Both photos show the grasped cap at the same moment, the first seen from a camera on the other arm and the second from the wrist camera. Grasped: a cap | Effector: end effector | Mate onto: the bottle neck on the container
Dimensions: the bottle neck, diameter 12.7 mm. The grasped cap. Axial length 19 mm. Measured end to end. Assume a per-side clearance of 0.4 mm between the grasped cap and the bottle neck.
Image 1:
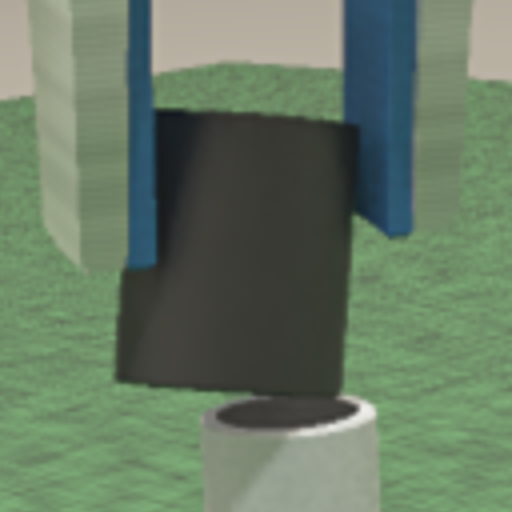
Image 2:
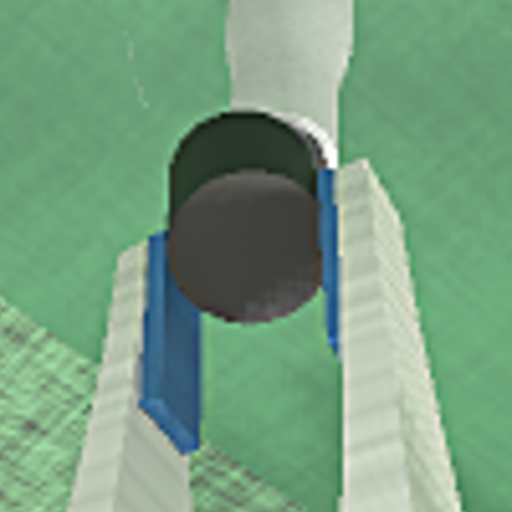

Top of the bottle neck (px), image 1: (287, 412)
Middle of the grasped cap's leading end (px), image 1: (227, 389)
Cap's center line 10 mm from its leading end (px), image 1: (236, 250)
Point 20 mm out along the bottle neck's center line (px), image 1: (272, 136)
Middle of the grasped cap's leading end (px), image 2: (242, 179)
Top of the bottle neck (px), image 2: (280, 163)
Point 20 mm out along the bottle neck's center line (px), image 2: (272, 270)
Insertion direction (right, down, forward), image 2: [0.05, -0.65, 0.76]
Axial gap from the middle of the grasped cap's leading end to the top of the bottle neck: 2 mm
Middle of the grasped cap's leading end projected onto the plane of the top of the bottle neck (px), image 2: (243, 169)
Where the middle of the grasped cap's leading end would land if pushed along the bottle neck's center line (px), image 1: (228, 417)
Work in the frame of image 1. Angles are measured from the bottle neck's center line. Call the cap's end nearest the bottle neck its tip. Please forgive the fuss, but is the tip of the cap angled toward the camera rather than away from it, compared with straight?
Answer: Yes
